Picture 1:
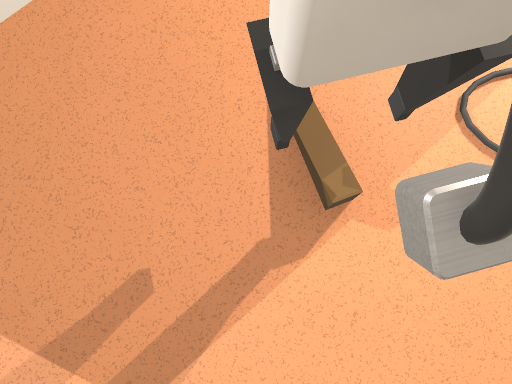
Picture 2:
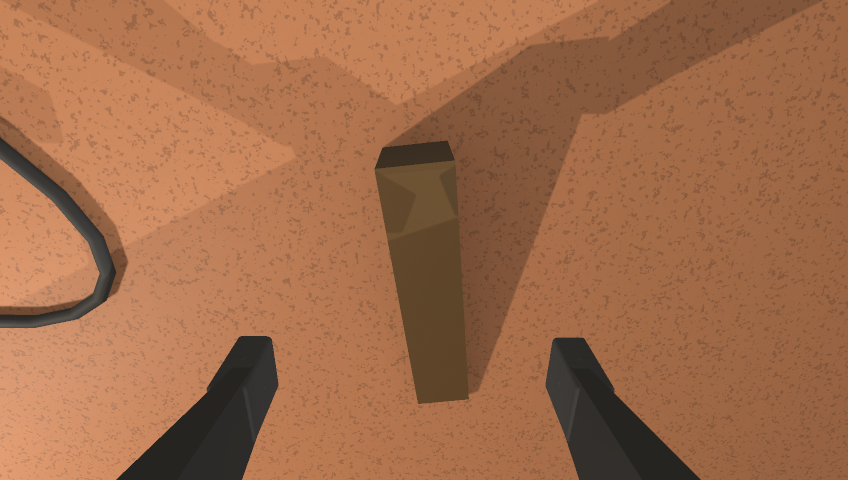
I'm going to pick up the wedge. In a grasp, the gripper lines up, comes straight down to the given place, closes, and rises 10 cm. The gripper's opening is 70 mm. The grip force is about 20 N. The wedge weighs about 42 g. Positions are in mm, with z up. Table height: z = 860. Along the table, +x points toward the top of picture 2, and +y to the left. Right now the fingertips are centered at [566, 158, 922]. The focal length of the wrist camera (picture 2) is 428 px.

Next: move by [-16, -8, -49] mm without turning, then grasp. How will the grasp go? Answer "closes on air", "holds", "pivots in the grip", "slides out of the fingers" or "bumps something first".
holds

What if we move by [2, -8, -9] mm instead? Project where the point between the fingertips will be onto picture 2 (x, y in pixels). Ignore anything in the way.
[442, 333]

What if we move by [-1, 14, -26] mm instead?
[369, 309]

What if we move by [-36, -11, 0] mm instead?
[452, 461]
